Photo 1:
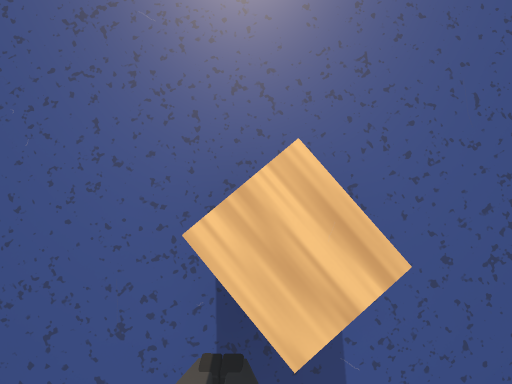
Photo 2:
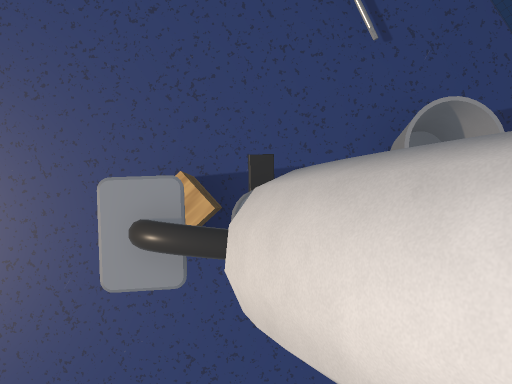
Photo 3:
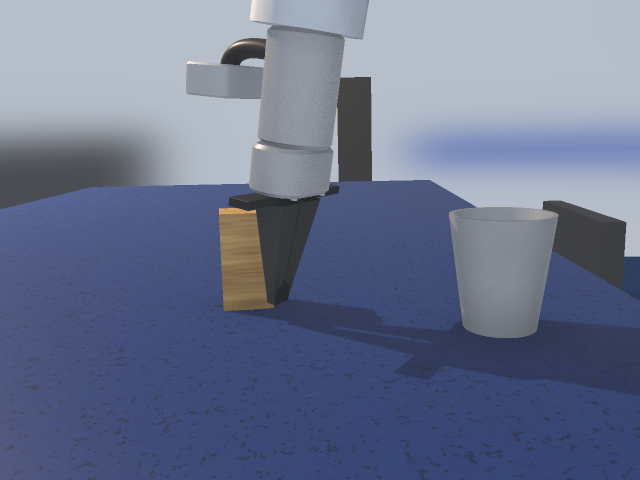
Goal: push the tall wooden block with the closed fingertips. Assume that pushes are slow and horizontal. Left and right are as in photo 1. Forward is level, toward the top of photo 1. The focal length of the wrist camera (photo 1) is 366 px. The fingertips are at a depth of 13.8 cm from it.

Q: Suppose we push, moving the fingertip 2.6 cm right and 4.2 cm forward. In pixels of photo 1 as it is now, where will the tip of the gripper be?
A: [290, 250]

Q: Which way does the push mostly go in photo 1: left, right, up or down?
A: up

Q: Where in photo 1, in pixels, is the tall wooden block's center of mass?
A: [282, 246]

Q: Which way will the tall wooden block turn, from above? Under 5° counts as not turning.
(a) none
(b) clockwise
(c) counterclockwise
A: c
